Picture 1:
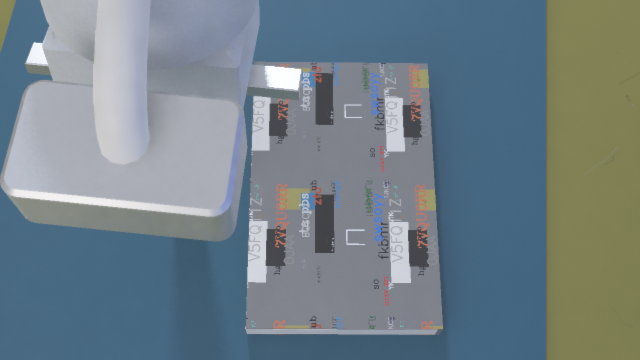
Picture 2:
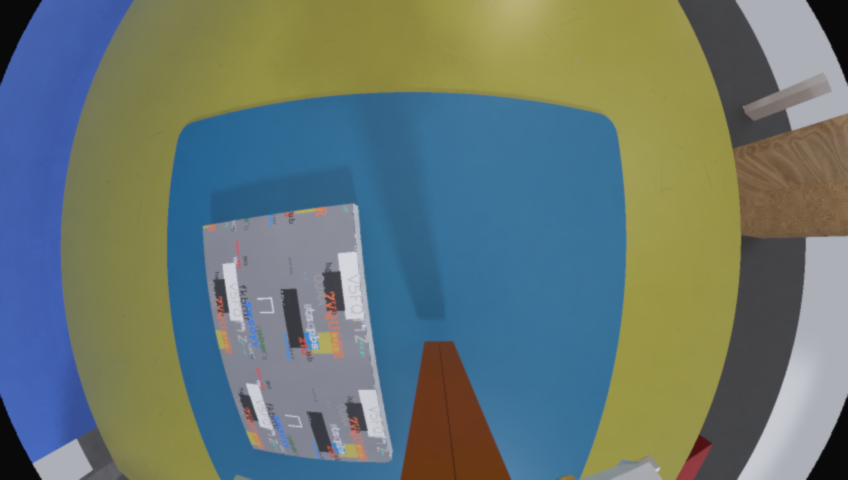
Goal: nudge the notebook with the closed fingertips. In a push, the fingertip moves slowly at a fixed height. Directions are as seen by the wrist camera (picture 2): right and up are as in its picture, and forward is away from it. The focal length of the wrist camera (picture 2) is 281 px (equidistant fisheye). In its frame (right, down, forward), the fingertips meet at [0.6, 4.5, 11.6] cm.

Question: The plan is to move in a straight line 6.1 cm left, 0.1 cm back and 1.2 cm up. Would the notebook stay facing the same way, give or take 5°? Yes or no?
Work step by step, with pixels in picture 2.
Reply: The push goes from [438, 344] to [302, 313].
In picture 2, it goes mostly left.
The center of mass is at [289, 350].
The push's line passes above the center of mass.
Pushing left, above the center of mass, turns it counterclockwise.
Answer: No

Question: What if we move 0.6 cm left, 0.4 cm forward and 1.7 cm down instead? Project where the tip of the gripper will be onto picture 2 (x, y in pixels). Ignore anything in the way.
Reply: [425, 374]

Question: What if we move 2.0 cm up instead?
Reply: [438, 300]
